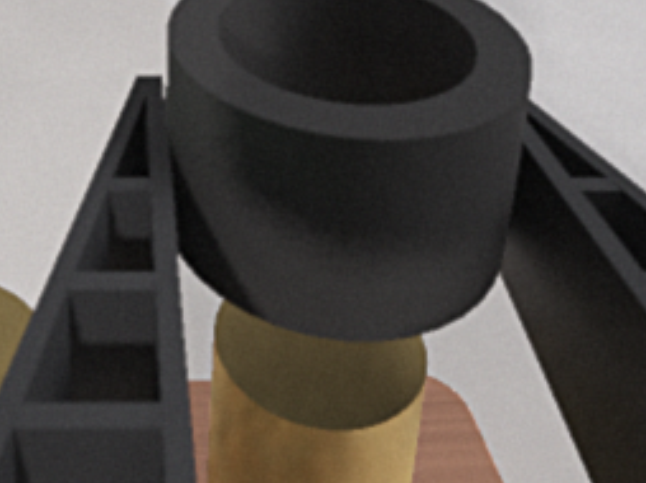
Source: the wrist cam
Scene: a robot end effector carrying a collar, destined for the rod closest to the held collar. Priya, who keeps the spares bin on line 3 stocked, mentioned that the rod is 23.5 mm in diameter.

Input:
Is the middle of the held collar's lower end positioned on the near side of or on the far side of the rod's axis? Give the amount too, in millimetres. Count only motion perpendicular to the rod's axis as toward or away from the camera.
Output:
far side, 1 mm
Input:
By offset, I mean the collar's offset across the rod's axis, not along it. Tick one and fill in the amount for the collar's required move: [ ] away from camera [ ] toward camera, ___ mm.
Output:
Toward camera, 1 mm
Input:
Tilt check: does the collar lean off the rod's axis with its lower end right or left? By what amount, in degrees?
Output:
0 degrees
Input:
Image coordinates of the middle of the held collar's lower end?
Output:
(328,214)
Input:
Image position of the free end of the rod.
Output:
(318,339)
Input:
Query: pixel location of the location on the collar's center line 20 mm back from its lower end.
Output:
(342,50)
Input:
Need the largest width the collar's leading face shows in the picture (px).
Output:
341 px
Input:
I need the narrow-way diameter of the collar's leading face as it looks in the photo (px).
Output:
217 px
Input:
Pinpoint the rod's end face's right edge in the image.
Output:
(427,360)
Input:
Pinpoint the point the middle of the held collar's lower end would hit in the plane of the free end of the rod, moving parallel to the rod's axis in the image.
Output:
(317,334)
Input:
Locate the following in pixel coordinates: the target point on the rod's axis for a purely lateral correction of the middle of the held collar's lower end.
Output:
(329,218)
